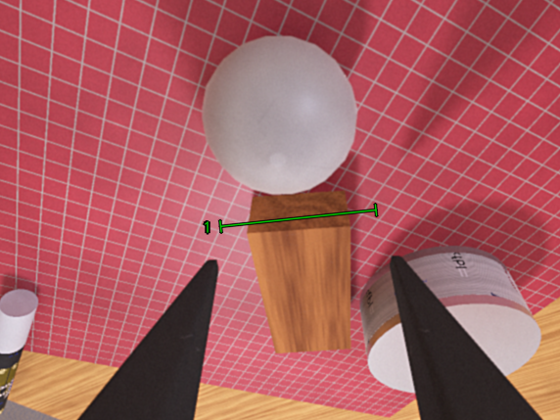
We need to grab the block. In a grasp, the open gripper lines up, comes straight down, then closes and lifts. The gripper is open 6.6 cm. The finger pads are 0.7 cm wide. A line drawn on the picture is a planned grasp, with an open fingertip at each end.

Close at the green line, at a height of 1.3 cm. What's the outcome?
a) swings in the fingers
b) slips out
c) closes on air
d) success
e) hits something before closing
d
